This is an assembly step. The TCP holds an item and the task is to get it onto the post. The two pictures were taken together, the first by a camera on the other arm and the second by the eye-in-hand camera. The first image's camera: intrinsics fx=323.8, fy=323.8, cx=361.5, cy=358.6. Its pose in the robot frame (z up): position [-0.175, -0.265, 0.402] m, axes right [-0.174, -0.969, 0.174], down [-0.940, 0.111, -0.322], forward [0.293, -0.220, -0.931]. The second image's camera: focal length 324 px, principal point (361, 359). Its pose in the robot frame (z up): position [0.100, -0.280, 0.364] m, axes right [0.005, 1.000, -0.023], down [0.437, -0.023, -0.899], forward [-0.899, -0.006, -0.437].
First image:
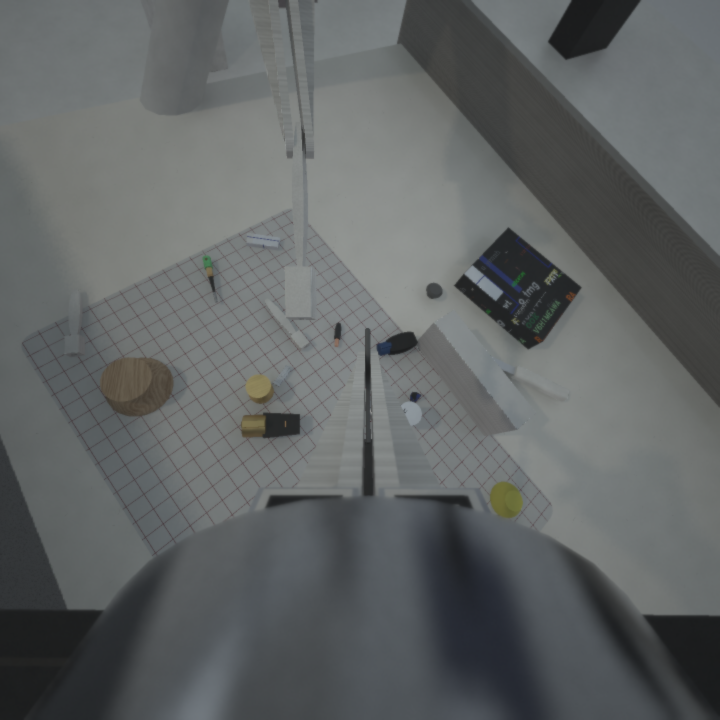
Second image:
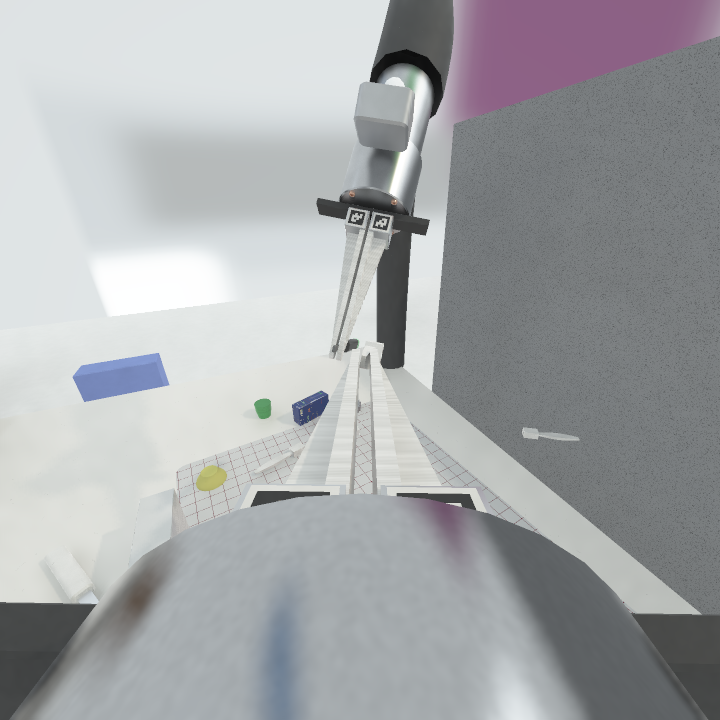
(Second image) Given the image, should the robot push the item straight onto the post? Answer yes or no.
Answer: No. Move the item 30 mm left and 2 mm up in the image. Then slide it straight on.
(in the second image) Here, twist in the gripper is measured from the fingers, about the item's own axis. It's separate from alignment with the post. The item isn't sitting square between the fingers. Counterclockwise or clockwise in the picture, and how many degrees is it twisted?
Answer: Clockwise, 11°
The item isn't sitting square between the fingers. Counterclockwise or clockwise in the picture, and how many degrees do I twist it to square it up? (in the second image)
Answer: Counterclockwise, 11°
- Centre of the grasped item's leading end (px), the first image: (301, 319)
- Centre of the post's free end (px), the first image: (367, 328)
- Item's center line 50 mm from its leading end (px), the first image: (300, 205)
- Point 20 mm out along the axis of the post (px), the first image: (367, 284)
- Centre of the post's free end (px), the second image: (333, 348)
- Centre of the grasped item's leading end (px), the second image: (374, 351)
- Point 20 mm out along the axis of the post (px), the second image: (328, 350)
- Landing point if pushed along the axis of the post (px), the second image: (374, 351)
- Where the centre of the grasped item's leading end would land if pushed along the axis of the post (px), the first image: (301, 328)
